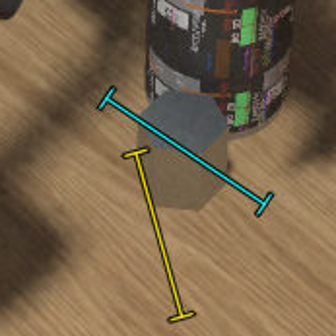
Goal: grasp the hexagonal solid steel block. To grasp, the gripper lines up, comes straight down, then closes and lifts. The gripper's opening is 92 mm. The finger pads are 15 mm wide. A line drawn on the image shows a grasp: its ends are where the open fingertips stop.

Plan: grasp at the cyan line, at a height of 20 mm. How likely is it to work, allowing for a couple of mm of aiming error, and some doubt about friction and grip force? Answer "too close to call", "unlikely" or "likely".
likely
